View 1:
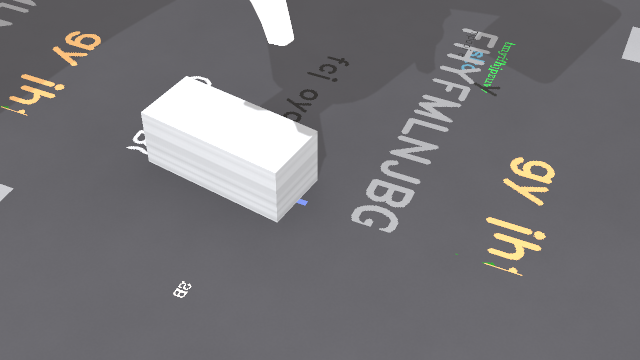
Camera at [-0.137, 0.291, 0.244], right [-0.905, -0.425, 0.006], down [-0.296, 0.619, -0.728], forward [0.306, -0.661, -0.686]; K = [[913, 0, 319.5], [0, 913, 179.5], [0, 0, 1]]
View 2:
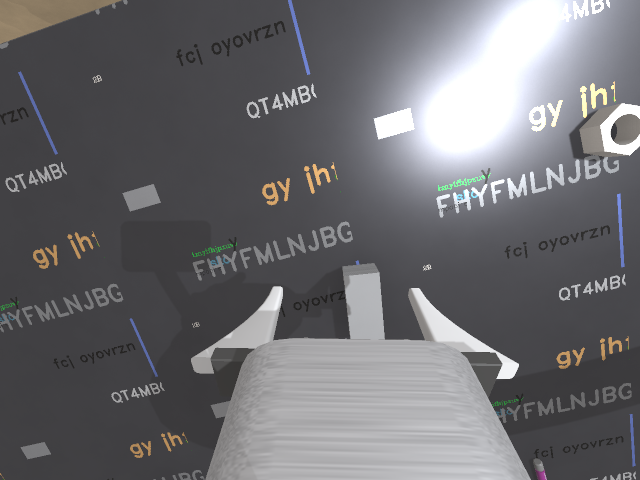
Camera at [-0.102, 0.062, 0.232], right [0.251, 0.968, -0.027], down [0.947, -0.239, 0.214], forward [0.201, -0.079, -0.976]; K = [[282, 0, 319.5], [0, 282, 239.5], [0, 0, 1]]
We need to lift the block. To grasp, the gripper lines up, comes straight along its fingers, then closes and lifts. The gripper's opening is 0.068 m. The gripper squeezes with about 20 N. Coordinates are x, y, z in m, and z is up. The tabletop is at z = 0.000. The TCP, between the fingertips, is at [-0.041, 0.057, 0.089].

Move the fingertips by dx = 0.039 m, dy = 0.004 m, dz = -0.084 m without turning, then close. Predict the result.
It's held firmly, and lifts cleanly.
